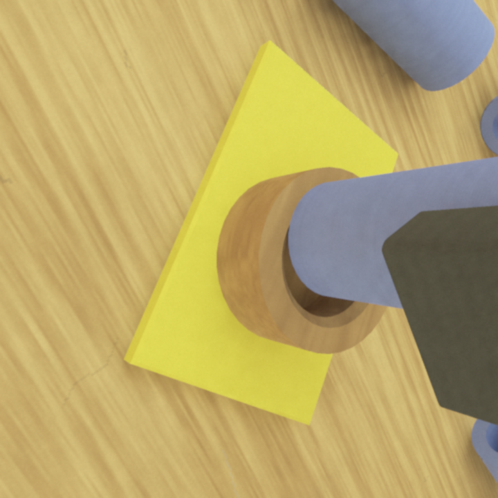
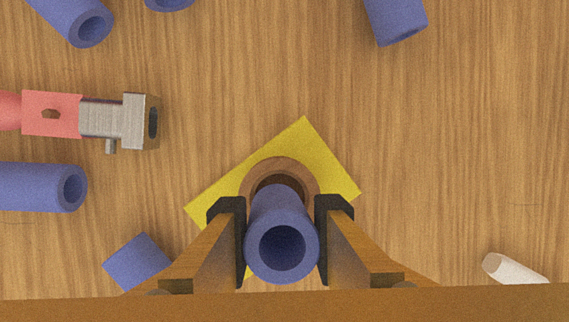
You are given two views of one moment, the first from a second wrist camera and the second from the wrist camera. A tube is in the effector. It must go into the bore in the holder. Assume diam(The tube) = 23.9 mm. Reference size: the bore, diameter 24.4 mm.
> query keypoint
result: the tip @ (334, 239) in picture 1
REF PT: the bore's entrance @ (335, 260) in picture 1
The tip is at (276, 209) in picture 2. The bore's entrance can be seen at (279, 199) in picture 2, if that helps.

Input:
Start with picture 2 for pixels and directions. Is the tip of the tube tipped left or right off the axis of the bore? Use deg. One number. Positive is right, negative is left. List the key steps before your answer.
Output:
Tip at (276, 209)
50 mm back along its center line: (282, 248)
If it were straight, that would be at (275, 248)
The difference has a component of 6.8 px right
At about 3.28 px/mm, that's 6.8 / 3.28 = 2.1 mm
Its back end leans asin(2.1 / 50) = 2° that way, so its tip points left
Final answer: -2
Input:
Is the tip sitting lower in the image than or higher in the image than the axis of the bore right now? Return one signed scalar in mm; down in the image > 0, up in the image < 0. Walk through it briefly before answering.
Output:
Tip at (276, 209), bore at (279, 199)
Gap along the axis ≈ 0.6 mm
Pushed straight in, it lands at (276, 208)
Its miss has a component of 9.0 px down in the image
Scale that way ≈ 2.09 px/mm
Offset = 9.0 / 2.09 = 4.3 mm
Final answer: 4.3
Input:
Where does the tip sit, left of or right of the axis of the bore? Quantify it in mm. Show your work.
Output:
Tip at (276, 209), bore at (279, 199)
Gap along the axis ≈ 0.6 mm
Pushed straight in, it lands at (276, 208)
Its miss has a component of 2.8 px left
Scale that way ≈ 2.13 px/mm
Offset = 2.8 / 2.13 = 1.3 mm
Final answer: 1.3 mm left
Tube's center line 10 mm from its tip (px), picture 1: (370, 239)
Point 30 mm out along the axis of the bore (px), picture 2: (279, 216)
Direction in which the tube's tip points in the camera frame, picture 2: [-0.06, -0.08, 0.99]
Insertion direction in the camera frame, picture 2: [-0.02, -0.08, 1.00]
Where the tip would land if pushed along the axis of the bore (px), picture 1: (332, 239)
